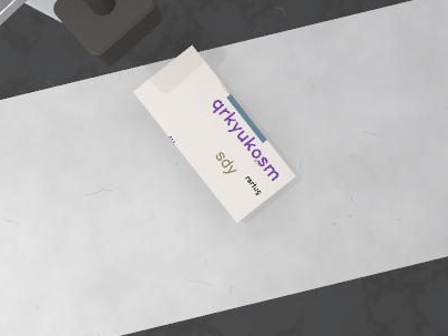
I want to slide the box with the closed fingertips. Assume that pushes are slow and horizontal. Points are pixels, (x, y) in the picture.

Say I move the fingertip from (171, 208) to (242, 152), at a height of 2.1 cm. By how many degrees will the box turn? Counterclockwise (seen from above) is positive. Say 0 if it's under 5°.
20
